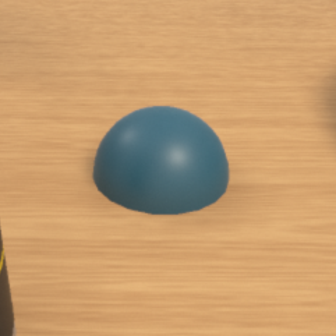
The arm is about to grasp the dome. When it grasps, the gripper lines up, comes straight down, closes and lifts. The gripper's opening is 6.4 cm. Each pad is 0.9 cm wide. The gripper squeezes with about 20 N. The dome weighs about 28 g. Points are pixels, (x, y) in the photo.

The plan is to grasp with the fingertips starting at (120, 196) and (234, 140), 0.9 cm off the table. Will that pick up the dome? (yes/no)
yes
